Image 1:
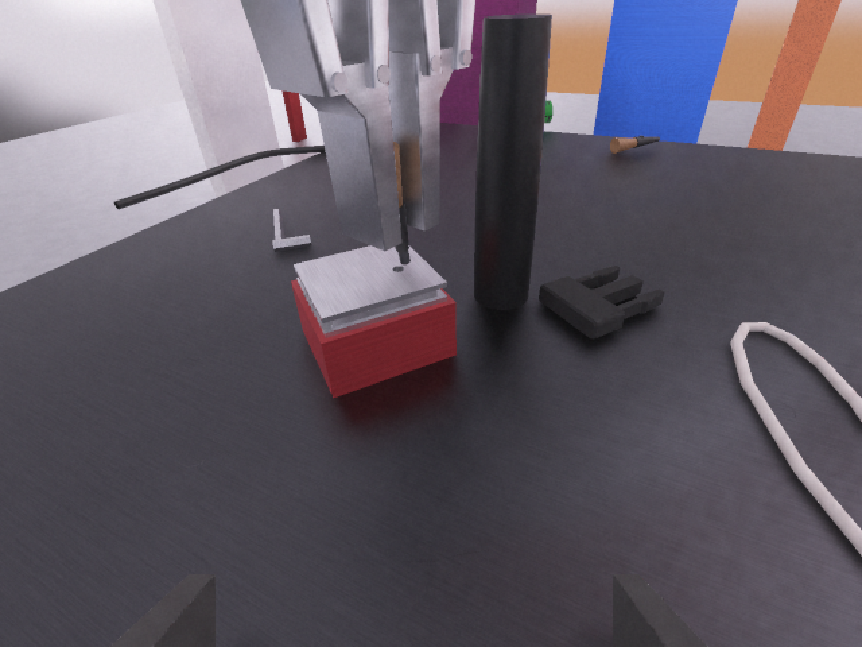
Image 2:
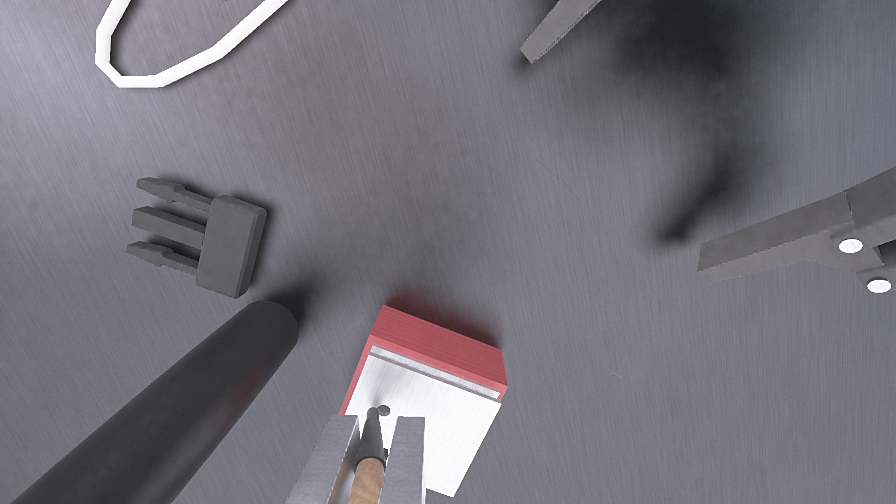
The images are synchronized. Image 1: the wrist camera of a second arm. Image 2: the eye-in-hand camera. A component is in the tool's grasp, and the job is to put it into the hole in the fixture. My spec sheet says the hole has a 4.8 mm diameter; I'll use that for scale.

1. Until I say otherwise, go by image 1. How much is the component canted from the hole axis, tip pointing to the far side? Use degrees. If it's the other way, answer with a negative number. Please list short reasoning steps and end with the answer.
If it were straight, the component would be seen about 62° from end-on
It's seen about 55° from end-on
Its rear end leans 62 - 55 = 7° to the near side, so its tip points to the far side
Answer: 7

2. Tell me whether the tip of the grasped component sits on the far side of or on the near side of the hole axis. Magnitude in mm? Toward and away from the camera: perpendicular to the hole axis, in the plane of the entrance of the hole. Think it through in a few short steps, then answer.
Image 1: tip at [405, 261], hole at [398, 268]
Image 2: tip at [373, 412], hole at [383, 410]
Let g be the gap along the axis, d the offset away from image 1's camera, and s the offset to the right in image 1
s ≈ 3.0 mm
In image 1 it looks 2.6 mm out along the axis: 0.87 g + 0.49 d = 2.6
In image 2 it looks -3.4 mm across the axis (right is positive): -0.46 d - 0.89 s = -3.4
Solving: g = 2.1 mm, d = 1.6 mm
Answer: Far side, 1.6 mm

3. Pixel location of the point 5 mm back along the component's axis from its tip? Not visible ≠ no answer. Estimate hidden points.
[403, 251]

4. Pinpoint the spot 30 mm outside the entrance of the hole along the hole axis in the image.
[391, 195]

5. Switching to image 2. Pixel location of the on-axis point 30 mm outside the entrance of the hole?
[364, 479]

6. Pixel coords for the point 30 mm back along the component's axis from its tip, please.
[369, 481]

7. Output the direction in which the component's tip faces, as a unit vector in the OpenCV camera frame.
[-0.14, -0.27, 0.95]

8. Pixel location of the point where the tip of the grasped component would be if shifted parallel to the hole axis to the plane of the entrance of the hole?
[374, 408]

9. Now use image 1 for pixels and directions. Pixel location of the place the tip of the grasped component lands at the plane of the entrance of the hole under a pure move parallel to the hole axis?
[405, 266]
